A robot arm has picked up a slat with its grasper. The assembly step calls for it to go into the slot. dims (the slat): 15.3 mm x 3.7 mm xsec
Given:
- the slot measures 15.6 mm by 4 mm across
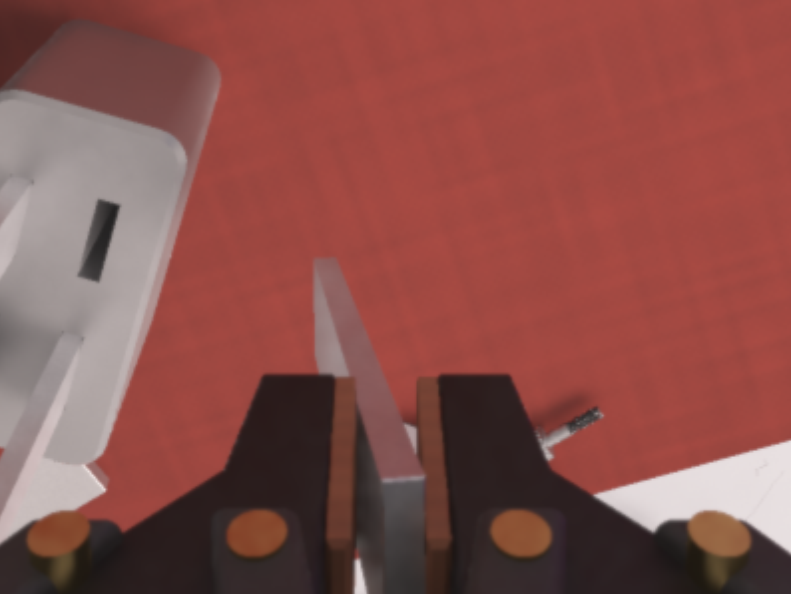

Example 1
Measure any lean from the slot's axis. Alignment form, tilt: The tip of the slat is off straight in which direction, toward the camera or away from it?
The tip is off straight by 20° away from the camera.
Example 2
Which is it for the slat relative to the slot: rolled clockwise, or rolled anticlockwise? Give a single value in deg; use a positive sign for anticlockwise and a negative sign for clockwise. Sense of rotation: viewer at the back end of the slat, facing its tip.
17
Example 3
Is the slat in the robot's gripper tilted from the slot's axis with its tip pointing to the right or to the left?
left
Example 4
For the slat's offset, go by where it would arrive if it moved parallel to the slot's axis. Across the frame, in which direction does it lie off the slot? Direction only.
right
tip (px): (325, 305)
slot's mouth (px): (98, 241)
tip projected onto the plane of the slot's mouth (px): (328, 265)
